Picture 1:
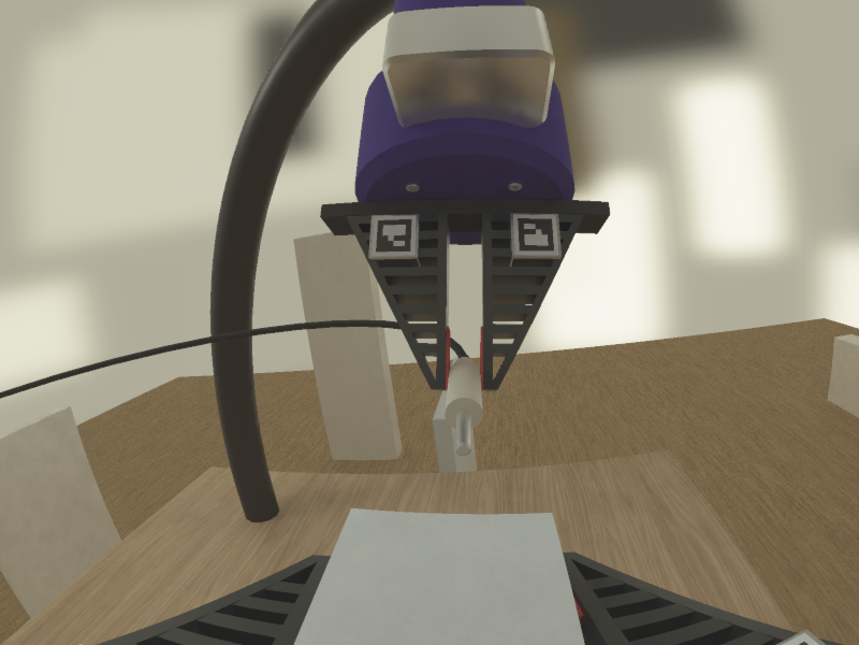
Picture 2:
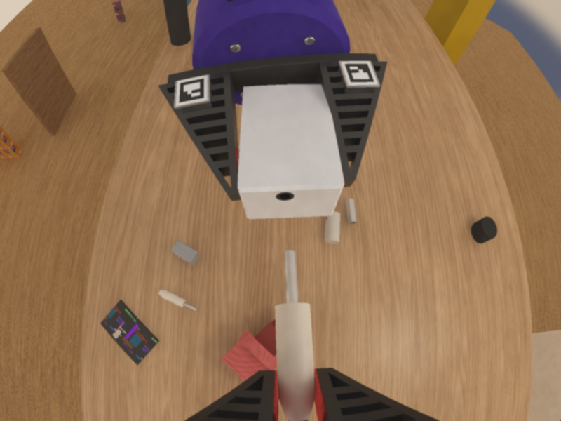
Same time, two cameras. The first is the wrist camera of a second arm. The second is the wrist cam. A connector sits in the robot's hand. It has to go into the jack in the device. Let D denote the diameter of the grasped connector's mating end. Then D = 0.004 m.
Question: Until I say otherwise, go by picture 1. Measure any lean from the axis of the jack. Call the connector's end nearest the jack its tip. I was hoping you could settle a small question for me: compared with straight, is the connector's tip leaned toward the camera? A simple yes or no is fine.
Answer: No
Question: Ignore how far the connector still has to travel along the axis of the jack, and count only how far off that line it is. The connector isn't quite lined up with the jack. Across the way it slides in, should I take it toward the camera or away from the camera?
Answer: away
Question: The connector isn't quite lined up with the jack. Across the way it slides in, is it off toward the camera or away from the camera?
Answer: toward
